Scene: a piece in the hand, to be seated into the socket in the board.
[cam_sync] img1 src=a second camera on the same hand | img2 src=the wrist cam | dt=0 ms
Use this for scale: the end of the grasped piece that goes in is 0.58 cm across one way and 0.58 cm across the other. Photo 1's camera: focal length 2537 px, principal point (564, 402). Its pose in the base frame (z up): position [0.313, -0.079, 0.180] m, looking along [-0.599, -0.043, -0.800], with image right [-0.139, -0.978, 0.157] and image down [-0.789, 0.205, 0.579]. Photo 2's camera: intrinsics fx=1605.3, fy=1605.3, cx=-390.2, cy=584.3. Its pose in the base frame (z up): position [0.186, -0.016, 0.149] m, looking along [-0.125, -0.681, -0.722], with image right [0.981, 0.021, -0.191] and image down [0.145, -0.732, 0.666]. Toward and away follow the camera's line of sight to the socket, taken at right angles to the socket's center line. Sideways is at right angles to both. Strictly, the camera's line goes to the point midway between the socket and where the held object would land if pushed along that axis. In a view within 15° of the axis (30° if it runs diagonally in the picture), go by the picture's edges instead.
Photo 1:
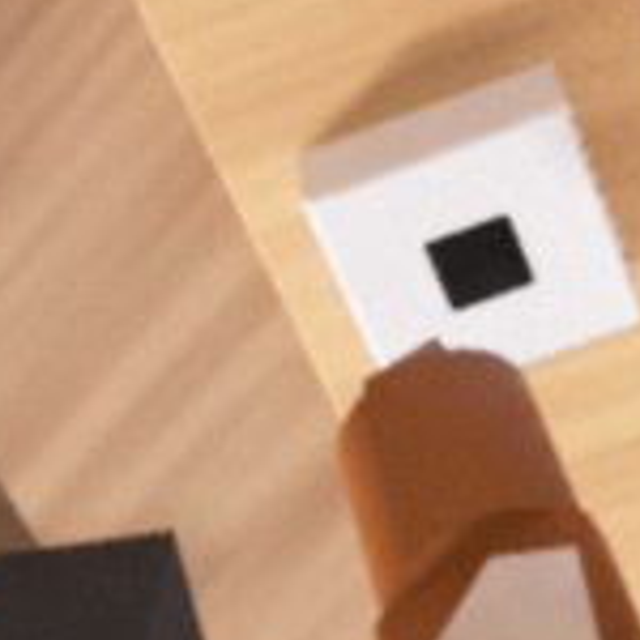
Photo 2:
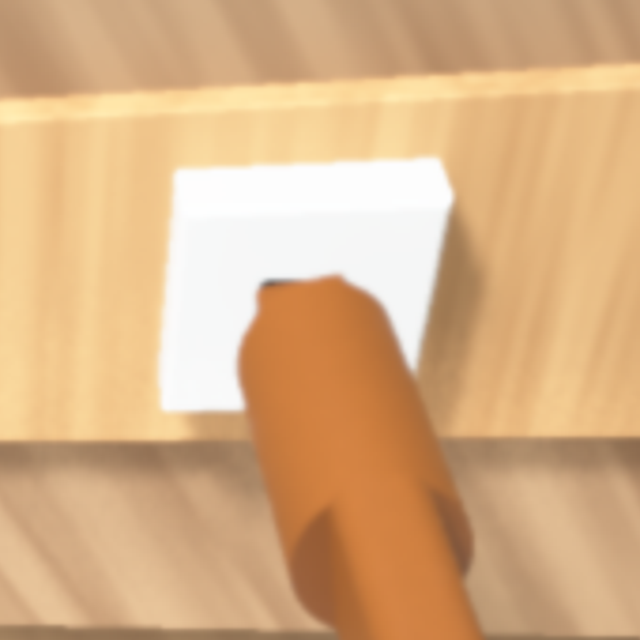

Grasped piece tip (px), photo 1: (420, 387)
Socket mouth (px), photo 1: (479, 263)
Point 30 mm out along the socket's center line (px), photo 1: (547, 542)
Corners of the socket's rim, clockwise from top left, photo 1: (419, 242), (509, 209), (539, 283), (451, 315)
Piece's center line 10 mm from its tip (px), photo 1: (447, 464)
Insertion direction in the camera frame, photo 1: [-0.16, -0.58, 0.80]
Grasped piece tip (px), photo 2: (299, 311)
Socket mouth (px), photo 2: (298, 314)
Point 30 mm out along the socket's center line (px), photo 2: (355, 574)
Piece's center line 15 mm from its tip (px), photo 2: (346, 455)
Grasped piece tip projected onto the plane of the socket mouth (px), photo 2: (285, 246)
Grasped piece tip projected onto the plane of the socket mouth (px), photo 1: (406, 311)
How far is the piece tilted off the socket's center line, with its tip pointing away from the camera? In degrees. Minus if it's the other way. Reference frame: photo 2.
-6
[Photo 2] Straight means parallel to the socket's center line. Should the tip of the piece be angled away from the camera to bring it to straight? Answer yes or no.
yes
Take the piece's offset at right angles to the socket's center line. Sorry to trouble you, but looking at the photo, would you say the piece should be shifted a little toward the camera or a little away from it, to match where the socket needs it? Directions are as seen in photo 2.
away
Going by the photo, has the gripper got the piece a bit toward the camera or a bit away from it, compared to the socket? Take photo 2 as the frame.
A bit toward the camera, 6.1 mm.
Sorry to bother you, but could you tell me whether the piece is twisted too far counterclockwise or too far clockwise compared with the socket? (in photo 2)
Counterclockwise
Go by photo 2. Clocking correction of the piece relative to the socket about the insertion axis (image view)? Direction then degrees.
CW 10 deg
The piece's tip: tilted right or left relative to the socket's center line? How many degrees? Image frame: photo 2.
3° left
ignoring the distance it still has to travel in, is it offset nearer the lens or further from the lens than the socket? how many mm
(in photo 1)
further from the lens, 2.6 mm
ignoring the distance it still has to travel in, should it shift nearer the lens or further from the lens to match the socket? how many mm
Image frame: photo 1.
nearer the lens, 2.6 mm
